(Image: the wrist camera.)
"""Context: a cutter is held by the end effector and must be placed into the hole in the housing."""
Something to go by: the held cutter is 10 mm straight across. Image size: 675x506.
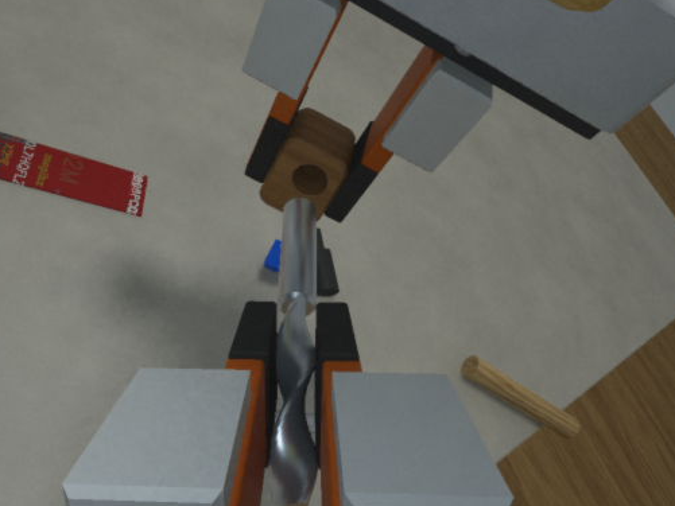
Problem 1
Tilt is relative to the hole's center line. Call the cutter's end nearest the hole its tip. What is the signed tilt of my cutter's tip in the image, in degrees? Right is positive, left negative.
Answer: -11°
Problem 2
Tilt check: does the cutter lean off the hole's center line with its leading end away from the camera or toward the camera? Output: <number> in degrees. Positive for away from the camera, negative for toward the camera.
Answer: -1
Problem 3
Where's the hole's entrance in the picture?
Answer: (309, 181)
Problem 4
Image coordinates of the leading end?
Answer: (299, 208)
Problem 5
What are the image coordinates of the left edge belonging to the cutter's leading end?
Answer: (287, 206)
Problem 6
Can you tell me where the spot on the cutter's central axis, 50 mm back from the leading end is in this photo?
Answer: (296, 343)
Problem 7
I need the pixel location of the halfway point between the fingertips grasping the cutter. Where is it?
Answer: (296, 351)
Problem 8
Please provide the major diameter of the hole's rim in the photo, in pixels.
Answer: 35 px
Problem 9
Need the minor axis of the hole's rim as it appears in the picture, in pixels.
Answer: 30 px
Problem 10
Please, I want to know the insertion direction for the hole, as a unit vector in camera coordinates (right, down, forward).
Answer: [0.21, -0.68, 0.70]
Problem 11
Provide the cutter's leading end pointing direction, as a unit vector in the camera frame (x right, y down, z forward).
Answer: [0.04, -0.74, 0.67]
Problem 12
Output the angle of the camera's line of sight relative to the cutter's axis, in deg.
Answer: 39°
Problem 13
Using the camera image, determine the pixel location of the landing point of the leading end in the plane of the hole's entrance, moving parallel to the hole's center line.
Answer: (309, 179)
